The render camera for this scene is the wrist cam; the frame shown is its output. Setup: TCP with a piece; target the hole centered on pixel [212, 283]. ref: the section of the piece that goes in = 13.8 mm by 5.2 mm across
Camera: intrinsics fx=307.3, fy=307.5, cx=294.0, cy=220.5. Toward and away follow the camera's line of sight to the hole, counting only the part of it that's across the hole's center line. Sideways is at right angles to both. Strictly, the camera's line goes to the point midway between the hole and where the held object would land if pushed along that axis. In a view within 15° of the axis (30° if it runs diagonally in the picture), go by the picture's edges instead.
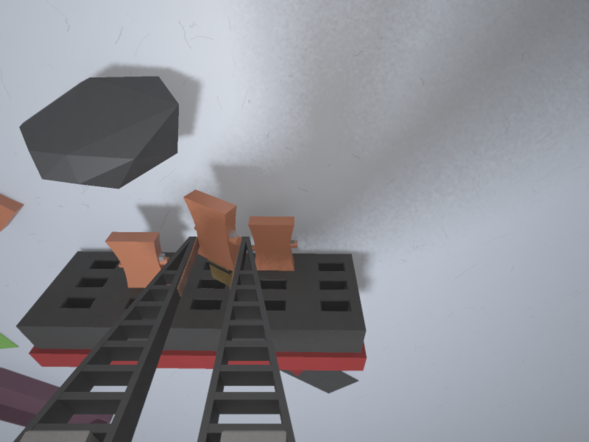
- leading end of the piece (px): (225, 279)
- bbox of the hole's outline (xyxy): [197, 279, 226, 287]
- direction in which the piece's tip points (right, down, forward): [0.00, 0.79, 0.61]
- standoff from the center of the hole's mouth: 10.0 mm
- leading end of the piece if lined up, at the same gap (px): (209, 271)
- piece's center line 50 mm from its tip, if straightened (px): (209, 202)
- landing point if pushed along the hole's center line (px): (228, 291)
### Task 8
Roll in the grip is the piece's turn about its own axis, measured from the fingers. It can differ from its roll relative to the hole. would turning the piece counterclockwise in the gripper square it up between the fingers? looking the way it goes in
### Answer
yes
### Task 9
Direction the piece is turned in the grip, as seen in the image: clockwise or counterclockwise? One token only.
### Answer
clockwise
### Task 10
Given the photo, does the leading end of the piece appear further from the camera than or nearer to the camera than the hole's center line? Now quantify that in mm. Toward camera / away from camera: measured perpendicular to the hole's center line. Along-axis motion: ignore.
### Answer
nearer, 9.0 mm
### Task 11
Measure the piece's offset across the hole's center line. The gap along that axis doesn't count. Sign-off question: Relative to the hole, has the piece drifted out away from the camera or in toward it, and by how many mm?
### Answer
In toward the camera, 9.0 mm
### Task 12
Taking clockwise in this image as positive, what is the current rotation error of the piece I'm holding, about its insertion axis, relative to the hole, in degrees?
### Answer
+31°
